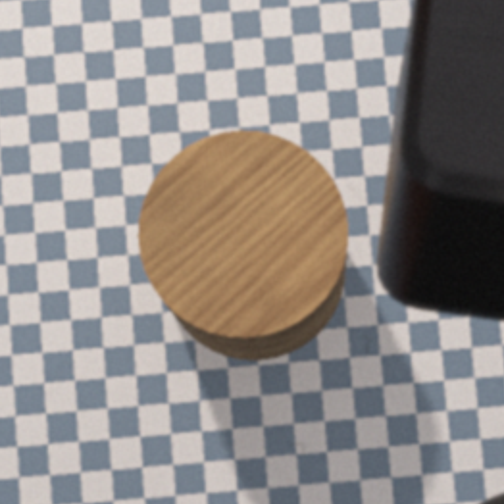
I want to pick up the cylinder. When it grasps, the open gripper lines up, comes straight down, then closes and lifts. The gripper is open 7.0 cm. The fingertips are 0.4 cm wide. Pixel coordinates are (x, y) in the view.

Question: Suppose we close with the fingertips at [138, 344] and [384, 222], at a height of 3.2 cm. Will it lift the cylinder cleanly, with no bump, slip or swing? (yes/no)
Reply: yes
